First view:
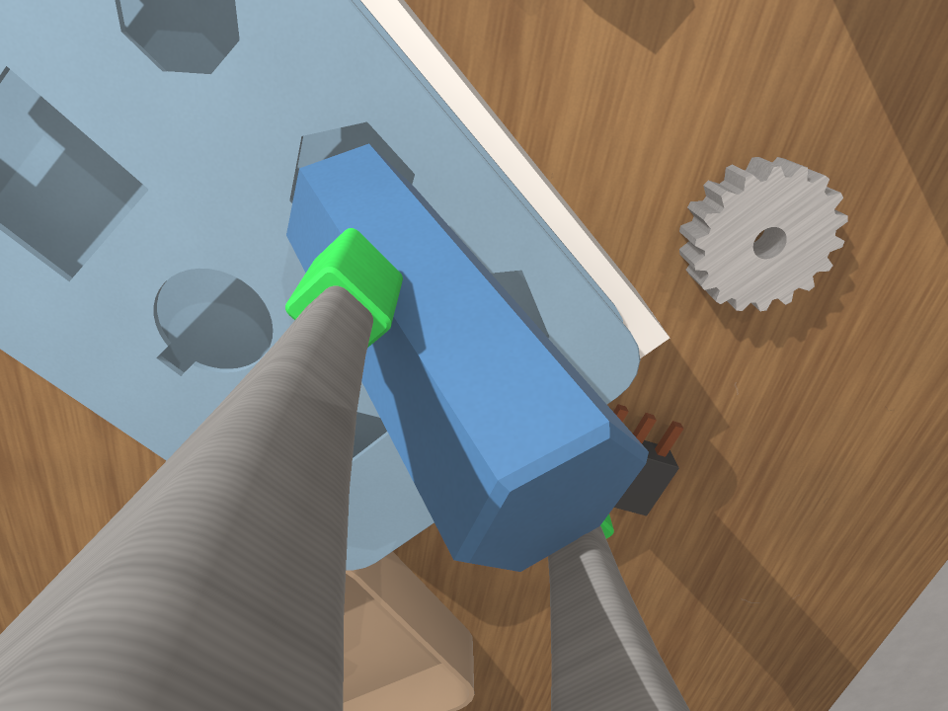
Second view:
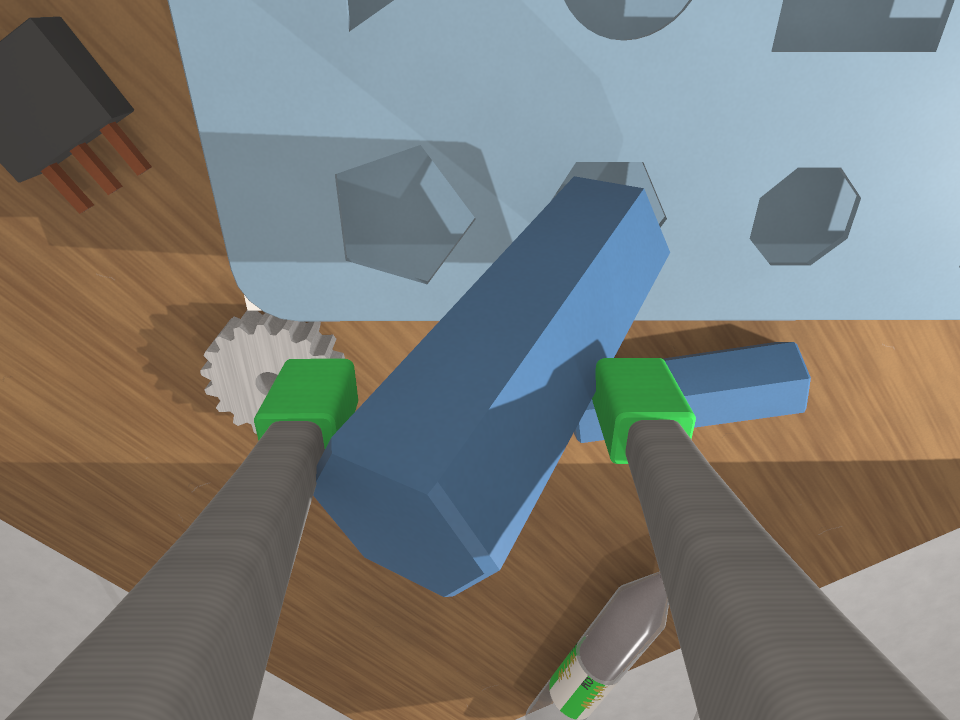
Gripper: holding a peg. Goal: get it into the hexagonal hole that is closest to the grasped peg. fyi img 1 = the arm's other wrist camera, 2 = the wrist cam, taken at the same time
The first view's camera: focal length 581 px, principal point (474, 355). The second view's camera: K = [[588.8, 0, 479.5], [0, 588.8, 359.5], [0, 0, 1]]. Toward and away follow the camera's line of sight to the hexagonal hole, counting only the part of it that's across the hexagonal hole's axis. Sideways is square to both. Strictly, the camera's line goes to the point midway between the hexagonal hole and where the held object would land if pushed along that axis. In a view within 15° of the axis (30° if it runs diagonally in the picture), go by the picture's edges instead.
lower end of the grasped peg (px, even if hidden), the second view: (604, 235)
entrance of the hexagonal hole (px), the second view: (603, 218)
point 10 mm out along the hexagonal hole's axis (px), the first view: (344, 199)
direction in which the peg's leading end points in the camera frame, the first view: [-0.46, -0.63, 0.63]
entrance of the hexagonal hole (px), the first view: (351, 187)
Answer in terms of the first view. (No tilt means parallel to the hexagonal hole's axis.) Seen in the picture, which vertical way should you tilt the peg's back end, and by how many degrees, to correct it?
Up, 14°
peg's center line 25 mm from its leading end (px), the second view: (558, 298)
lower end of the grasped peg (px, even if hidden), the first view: (350, 207)
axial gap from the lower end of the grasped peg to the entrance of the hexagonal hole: 11.1 mm
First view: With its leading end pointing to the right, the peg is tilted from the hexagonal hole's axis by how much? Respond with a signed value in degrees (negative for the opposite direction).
-26
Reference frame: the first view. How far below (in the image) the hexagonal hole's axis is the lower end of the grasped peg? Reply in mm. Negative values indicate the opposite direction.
1.5
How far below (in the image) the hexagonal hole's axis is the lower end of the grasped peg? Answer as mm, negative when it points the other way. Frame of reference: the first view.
1.5
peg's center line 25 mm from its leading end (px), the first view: (395, 272)
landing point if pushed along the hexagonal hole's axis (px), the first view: (357, 194)
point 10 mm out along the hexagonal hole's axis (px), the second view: (612, 233)
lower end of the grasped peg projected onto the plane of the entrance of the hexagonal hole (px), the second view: (594, 218)
